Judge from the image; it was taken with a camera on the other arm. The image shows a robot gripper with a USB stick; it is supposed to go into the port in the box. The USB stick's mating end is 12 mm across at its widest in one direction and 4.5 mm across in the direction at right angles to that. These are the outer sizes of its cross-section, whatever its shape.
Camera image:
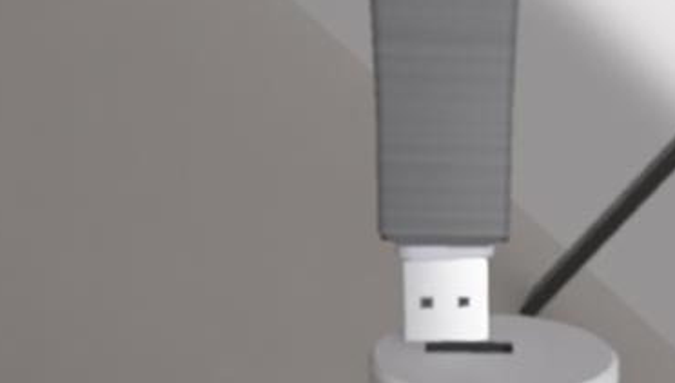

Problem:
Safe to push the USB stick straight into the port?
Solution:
Not yet. Tilt the USB stick's rear end 9 degrees closer to the camera, pivoting on its tip. Move the USB stick 3.3 mm right and 1.8 mm closer to the camera. Then slide it straight in.

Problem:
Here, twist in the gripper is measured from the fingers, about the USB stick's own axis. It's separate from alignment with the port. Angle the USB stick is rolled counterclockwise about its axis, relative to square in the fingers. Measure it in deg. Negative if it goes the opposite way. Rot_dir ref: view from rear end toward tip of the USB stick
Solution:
0

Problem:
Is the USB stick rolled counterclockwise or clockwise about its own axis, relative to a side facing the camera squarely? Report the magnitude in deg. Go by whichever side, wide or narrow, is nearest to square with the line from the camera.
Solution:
2 degrees clockwise
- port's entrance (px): (469, 347)
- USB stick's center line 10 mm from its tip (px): (445, 270)
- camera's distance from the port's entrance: 13.8 cm
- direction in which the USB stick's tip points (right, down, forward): [0.01, 0.99, 0.11]
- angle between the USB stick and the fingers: 9 degrees
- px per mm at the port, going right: 6.9
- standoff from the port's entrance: 0.7 mm
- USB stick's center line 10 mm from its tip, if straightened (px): (447, 272)
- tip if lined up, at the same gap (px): (469, 342)
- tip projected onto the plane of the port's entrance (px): (446, 343)
